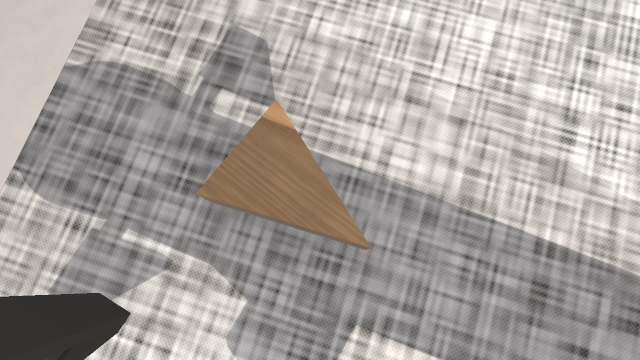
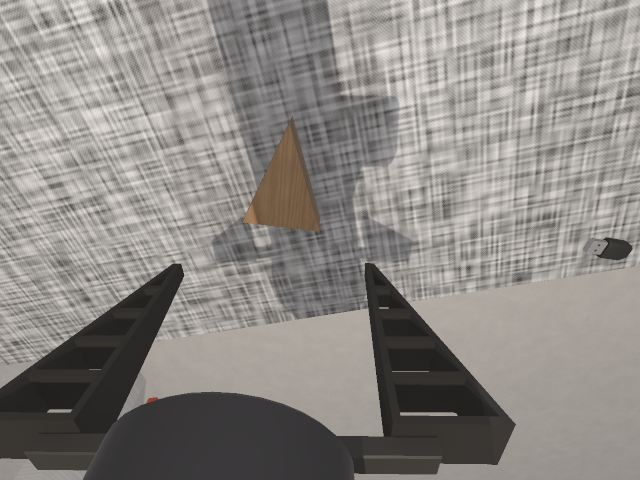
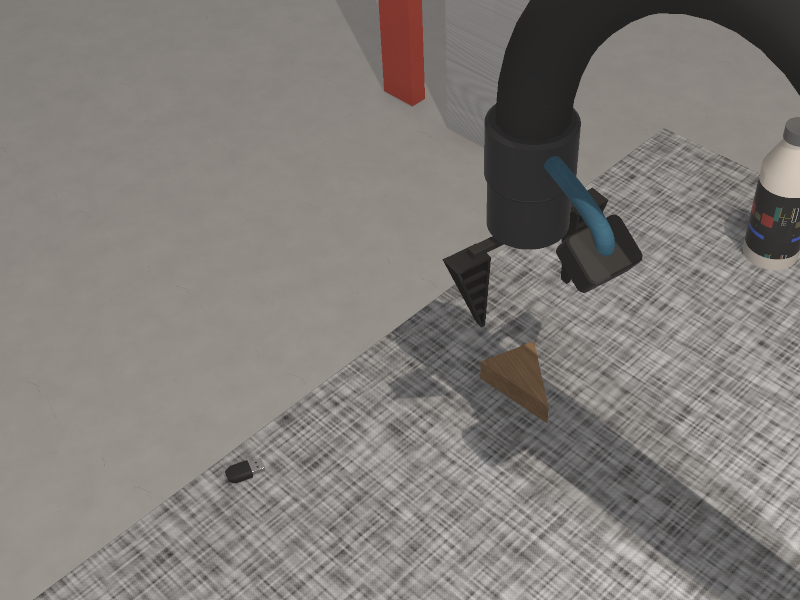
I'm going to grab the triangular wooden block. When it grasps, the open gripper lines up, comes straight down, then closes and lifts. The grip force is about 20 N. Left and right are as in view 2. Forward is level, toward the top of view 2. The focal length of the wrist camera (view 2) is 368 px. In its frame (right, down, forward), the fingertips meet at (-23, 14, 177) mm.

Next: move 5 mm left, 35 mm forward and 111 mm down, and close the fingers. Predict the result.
It's held firmly, and lifts cleanly.

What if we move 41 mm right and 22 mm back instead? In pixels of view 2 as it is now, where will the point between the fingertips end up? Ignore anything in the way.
(355, 305)

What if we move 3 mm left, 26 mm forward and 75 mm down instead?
(281, 162)
